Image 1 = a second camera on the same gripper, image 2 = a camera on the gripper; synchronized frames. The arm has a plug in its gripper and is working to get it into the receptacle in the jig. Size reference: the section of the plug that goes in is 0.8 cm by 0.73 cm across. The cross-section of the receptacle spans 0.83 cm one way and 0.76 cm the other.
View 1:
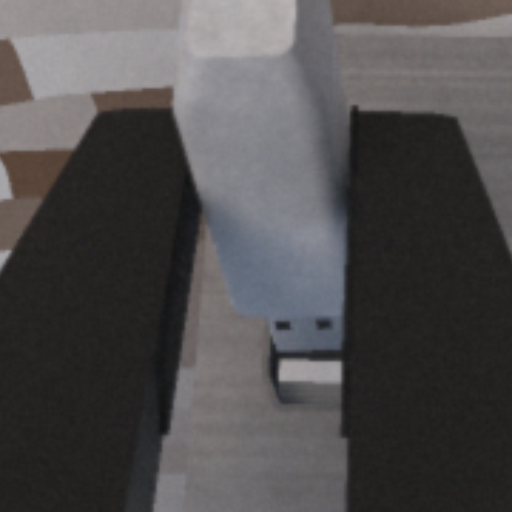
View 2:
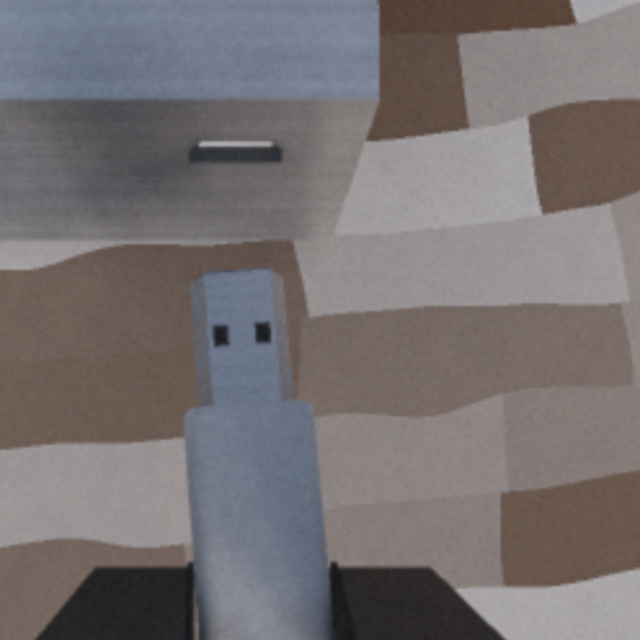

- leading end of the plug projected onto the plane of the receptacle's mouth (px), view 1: (312, 375)
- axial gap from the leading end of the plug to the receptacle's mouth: 11.6 mm
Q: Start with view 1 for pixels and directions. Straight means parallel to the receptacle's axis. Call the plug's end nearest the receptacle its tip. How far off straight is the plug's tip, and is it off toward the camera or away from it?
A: 5°, away from the camera
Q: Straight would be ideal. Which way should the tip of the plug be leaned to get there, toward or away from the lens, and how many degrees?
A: Toward the lens, 5°
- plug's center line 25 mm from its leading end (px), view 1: (281, 181)
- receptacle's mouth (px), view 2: (235, 151)
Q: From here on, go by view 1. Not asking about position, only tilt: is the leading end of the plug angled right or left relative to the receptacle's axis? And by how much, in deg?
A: 5° right
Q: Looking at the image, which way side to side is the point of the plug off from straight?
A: Right
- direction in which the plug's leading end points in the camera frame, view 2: [-0.08, -0.97, 0.23]
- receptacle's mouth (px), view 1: (313, 367)
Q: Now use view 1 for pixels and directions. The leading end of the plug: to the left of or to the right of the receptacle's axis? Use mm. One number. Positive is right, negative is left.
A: -0.1
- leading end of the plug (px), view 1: (311, 312)
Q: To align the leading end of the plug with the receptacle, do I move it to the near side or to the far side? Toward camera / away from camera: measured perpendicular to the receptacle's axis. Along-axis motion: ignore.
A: far side
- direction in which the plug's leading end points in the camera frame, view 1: [0.05, 0.60, 0.80]
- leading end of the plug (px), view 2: (236, 280)
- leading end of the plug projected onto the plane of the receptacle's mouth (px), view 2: (235, 149)
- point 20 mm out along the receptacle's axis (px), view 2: (236, 378)
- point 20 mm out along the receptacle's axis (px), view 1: (310, 254)
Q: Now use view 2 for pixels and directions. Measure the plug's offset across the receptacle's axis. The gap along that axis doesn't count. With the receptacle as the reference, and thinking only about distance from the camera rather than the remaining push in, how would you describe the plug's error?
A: Closer to the camera than the target
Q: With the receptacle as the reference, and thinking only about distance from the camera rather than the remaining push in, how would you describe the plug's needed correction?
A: Further from the camera
